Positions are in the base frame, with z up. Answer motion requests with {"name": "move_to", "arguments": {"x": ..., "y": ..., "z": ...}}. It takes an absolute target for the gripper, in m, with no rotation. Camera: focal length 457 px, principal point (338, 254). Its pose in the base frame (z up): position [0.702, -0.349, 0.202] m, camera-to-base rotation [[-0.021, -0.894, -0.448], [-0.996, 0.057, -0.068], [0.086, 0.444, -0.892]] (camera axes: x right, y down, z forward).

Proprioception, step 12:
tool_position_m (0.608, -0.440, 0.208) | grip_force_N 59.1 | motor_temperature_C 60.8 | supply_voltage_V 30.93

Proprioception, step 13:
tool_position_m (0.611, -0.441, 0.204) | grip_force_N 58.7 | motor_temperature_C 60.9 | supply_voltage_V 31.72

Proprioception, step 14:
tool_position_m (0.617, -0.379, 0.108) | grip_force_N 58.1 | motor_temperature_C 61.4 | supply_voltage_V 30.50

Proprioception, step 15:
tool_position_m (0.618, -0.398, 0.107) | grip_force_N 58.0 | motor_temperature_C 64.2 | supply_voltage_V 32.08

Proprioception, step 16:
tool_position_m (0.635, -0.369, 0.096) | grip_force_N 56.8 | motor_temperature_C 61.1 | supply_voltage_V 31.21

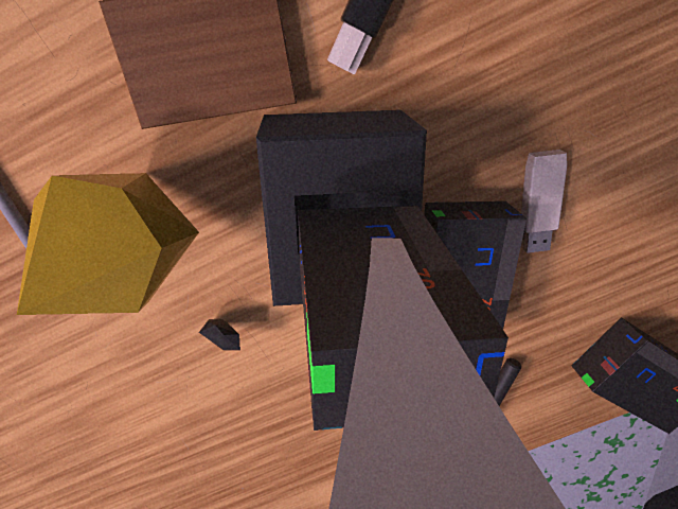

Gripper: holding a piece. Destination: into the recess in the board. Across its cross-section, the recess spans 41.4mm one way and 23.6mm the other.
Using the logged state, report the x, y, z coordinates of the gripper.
(0.635, -0.369, 0.096)
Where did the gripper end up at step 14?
(0.617, -0.379, 0.108)
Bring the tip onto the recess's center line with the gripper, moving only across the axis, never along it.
{"name": "move_to", "arguments": {"x": 0.634, "y": -0.369, "z": 0.096}}
